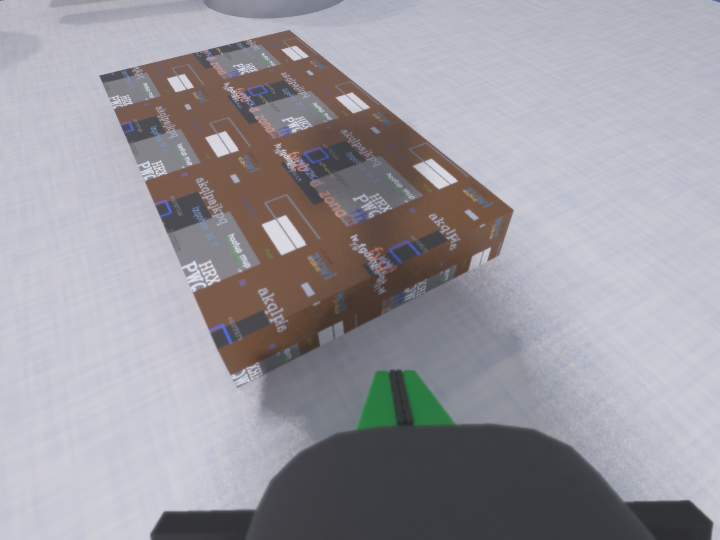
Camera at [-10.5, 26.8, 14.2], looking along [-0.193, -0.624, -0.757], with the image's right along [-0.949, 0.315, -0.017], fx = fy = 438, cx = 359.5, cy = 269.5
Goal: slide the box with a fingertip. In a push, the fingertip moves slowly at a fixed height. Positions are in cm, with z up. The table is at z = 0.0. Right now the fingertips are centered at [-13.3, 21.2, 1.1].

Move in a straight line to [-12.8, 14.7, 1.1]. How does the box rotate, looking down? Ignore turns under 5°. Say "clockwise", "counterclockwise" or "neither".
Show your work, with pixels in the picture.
The push goes from [395, 388] to [324, 251].
In the picture, it goes mostly up.
The center of mass is at [271, 153].
The push's line passes through the center of mass.
Pushing up, through the center of mass, slides it with almost no turn.
Answer: neither

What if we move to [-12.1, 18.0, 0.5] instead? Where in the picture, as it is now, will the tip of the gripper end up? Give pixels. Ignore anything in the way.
[332, 331]

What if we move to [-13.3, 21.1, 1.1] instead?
[394, 385]

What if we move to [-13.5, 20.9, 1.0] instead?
[398, 381]
